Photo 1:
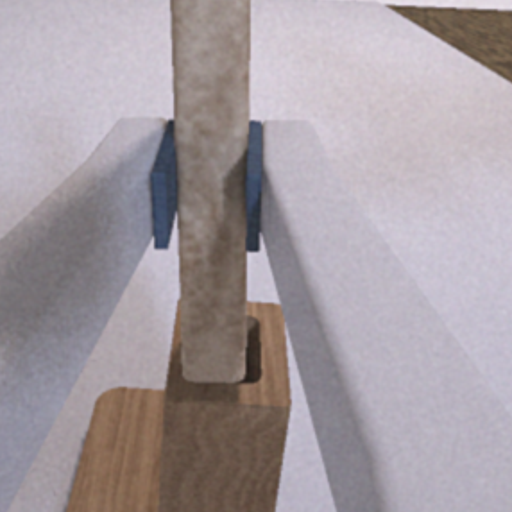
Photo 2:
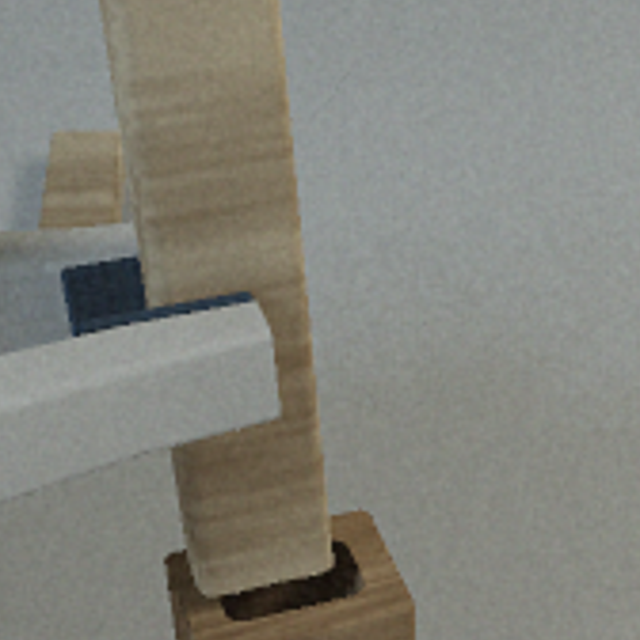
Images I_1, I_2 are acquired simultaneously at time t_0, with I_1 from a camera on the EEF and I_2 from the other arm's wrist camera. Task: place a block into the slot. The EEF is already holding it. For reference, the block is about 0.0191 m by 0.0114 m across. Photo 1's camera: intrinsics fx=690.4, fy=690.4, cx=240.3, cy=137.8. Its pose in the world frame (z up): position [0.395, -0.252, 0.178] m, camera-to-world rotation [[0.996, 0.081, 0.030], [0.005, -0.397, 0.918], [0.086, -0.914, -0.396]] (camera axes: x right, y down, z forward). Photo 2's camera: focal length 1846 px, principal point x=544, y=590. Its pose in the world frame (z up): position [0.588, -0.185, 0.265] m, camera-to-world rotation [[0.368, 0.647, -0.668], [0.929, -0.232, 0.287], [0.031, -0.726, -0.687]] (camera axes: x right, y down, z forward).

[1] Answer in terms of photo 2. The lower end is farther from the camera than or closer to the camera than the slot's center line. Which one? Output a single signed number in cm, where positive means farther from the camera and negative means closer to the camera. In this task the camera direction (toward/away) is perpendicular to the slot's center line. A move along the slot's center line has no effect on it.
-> 0.20

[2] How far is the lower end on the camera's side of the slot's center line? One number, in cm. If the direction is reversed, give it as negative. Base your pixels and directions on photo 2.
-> -0.20

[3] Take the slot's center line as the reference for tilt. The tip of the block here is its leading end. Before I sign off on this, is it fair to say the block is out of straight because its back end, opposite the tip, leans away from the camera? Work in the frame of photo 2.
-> Yes

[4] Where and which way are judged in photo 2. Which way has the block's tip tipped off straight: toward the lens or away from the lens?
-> Toward the lens, by 4°.

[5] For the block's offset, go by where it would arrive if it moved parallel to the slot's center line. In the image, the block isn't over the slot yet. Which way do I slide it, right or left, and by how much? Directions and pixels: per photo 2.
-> Right, 3.5 mm

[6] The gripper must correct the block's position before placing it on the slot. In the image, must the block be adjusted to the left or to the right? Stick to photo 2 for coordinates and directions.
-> To the right

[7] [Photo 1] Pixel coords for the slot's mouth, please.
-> x=229, y=346

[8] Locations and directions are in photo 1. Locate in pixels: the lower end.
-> x=216, y=349

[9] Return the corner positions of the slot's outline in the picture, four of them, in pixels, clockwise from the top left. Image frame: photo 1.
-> x=201, y=311, x=260, y=316, x=262, y=385, x=194, y=380

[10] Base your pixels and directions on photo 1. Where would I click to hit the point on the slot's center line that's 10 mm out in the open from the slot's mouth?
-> x=233, y=304

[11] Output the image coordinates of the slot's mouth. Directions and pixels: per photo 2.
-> x=287, y=579

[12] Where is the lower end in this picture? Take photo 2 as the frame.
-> x=260, y=564

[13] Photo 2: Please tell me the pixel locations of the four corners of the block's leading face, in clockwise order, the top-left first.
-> x=192, y=558, x=312, y=532, x=329, y=571, x=207, y=599

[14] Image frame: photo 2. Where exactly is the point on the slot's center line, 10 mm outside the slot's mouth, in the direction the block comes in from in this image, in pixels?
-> x=283, y=526

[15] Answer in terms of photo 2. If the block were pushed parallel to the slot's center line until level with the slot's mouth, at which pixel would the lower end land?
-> x=261, y=572

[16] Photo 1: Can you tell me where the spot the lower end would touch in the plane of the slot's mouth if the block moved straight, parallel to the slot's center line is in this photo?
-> x=215, y=355
